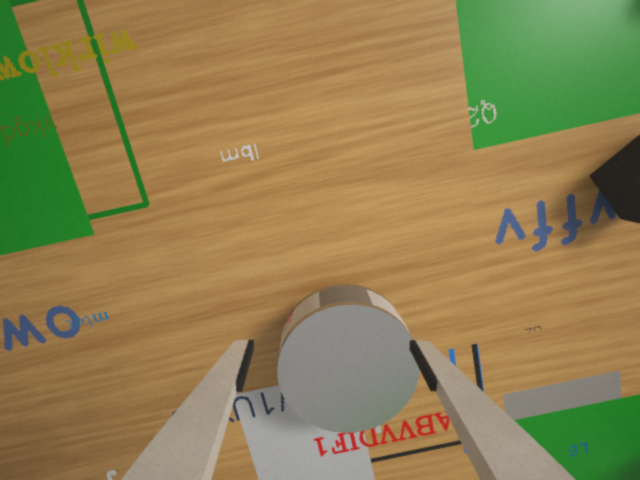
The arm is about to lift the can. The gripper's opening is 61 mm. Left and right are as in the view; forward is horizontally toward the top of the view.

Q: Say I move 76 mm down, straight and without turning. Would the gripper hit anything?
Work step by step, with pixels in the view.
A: Path of the gripper's tip: [332, 344] to [324, 279]
Height above the table: 101 mm to 25 mm
Nothing is in the way.
Answer: No.
